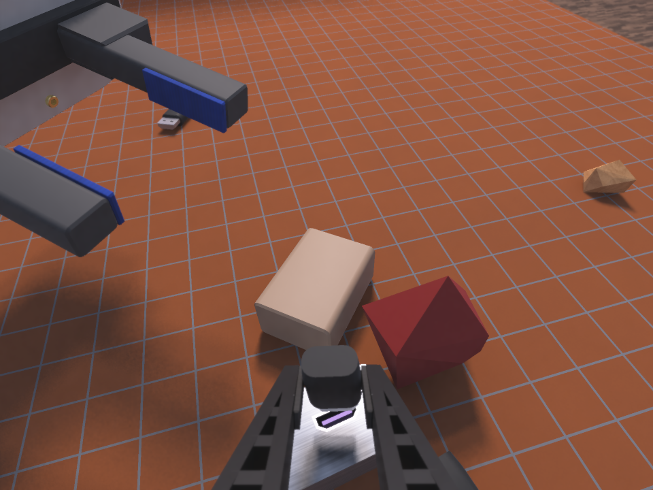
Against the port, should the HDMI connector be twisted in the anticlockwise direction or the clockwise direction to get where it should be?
anticlockwise

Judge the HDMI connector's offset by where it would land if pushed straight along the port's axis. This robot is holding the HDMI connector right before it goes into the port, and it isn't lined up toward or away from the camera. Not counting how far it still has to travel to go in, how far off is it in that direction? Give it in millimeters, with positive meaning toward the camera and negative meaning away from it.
+0.8 mm

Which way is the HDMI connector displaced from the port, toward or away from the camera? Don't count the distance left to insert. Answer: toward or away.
toward

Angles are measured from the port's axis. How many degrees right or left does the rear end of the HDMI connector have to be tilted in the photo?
3° right.

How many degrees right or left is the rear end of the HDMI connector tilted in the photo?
3° left.

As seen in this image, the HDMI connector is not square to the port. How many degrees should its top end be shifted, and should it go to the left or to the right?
3 degrees, to the right
